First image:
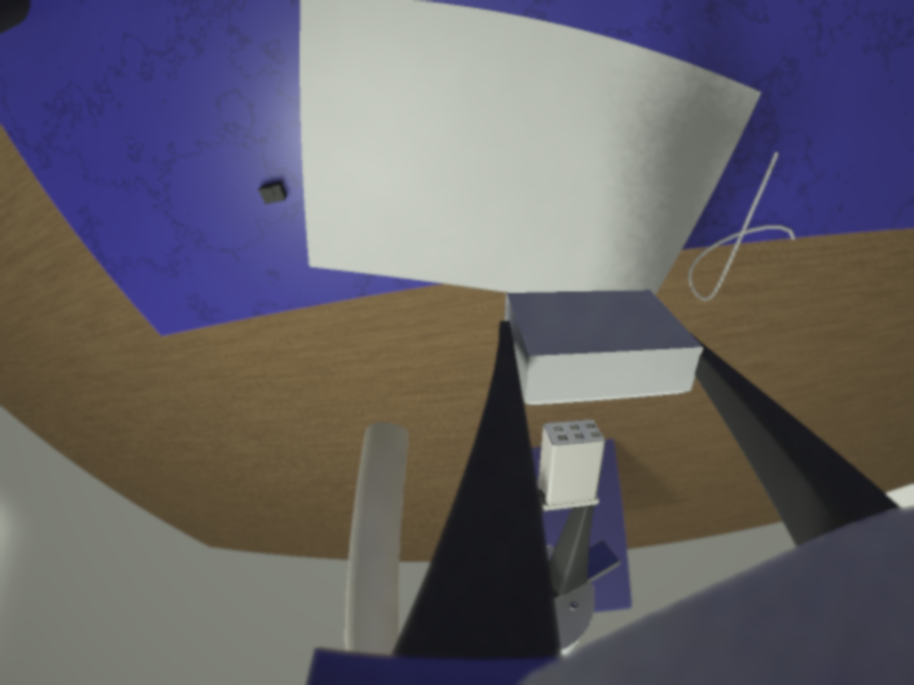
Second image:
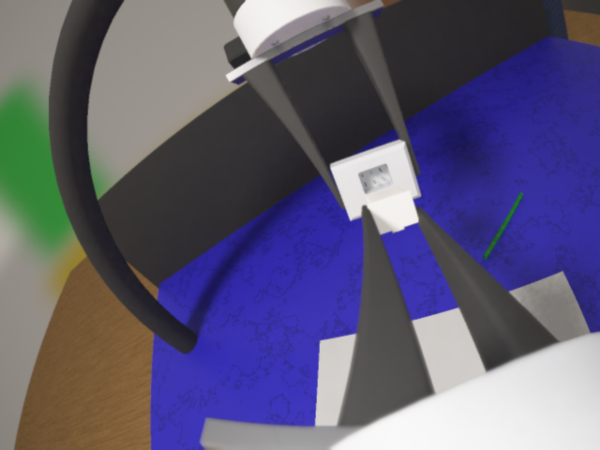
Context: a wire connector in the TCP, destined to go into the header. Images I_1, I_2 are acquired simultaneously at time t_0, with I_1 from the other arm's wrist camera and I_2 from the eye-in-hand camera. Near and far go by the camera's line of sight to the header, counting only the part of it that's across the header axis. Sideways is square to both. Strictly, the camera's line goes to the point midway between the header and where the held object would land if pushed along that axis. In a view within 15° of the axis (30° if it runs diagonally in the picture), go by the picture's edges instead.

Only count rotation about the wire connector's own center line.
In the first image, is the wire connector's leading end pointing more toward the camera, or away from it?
toward

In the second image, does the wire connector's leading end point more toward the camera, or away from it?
away

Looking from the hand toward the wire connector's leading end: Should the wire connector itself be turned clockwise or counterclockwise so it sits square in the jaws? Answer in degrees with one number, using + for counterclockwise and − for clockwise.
-21

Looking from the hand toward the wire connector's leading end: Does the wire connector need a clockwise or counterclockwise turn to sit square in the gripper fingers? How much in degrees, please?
clockwise, 21°

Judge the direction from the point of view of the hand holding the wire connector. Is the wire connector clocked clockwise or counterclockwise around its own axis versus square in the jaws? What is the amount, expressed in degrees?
counterclockwise, 21°
